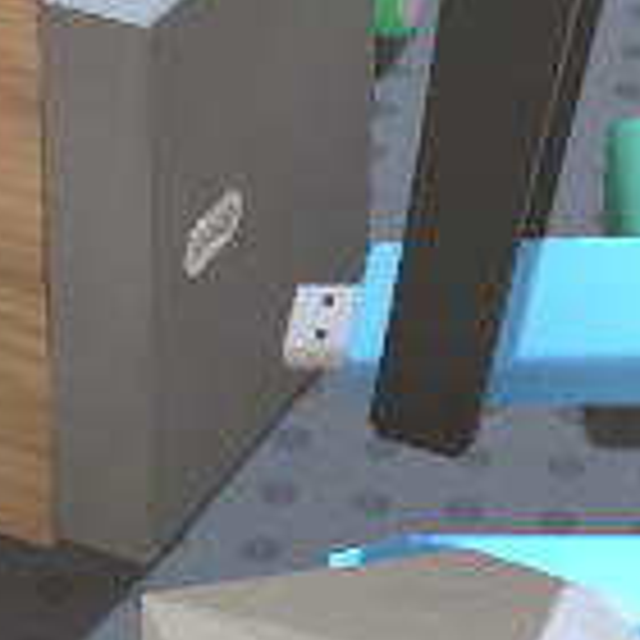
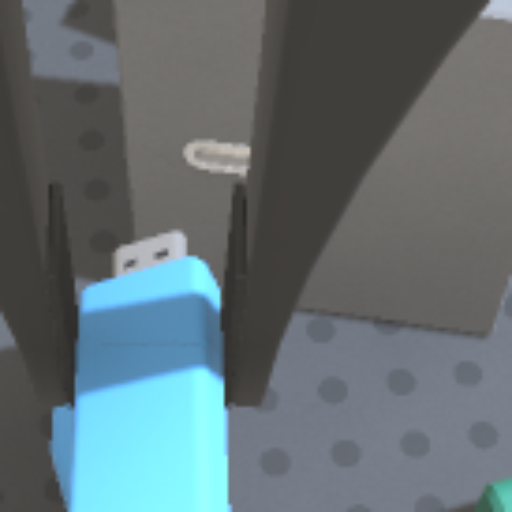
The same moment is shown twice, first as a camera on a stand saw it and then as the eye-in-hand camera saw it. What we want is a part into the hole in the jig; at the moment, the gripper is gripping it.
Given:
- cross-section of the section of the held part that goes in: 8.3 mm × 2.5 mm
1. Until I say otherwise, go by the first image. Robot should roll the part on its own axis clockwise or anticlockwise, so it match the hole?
clockwise
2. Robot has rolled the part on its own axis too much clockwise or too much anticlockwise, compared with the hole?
anticlockwise
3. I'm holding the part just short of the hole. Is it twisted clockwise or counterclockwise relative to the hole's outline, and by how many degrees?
Counterclockwise, 21 degrees.
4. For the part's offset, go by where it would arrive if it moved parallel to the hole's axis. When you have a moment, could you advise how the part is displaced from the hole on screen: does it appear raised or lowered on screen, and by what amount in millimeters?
Lowered, 6.2 mm
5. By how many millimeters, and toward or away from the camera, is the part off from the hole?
4.5 mm toward the camera.
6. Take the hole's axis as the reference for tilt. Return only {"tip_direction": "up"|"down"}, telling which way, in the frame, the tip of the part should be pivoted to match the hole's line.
{"tip_direction": "up"}
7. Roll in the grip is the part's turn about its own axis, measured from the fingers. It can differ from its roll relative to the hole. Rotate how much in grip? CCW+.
-22°
